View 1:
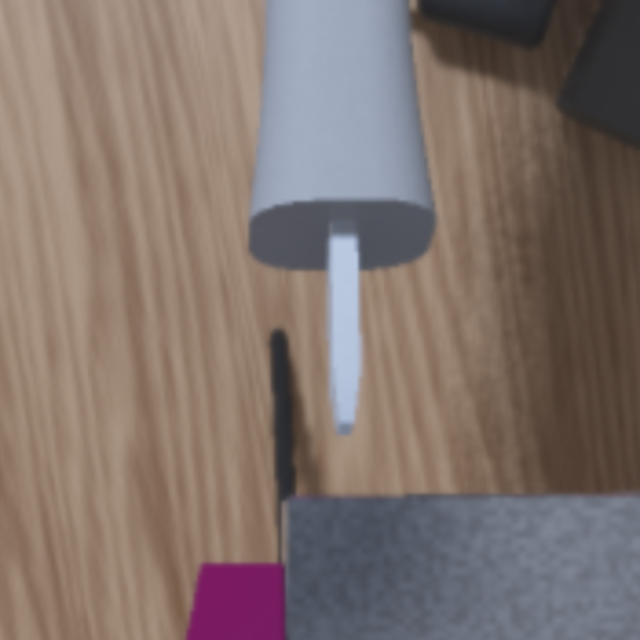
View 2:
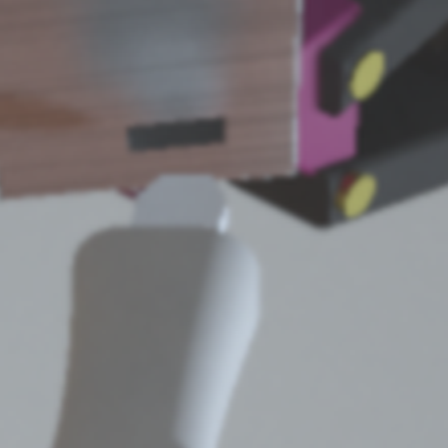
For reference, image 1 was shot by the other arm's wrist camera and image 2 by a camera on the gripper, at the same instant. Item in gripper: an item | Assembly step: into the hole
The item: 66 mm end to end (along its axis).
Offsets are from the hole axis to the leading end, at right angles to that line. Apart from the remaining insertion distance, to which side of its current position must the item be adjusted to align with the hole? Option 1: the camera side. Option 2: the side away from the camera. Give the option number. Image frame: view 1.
2
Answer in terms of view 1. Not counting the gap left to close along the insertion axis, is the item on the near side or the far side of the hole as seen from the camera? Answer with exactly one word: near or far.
near
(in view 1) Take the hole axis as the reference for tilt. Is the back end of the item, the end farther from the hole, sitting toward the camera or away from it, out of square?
Away from it
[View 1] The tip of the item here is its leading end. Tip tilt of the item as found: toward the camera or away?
As found, the tip is tilted 8.7° toward the camera.
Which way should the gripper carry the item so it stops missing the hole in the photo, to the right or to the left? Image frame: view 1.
It should carry it to the right.
